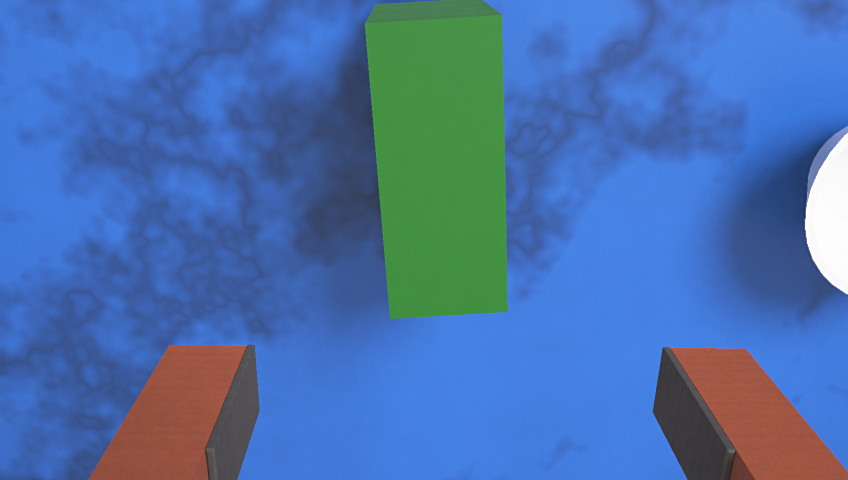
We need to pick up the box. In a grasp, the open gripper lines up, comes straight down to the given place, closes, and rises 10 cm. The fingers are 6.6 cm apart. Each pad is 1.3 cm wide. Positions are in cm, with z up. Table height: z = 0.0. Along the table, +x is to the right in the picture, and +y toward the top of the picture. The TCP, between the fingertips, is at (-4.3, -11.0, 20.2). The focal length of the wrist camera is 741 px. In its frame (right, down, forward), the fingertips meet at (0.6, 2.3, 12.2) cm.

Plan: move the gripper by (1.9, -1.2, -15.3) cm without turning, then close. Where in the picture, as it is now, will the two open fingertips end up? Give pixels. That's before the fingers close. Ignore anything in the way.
(393, 175) and (574, 177)

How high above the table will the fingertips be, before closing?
4.9 cm

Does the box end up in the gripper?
No
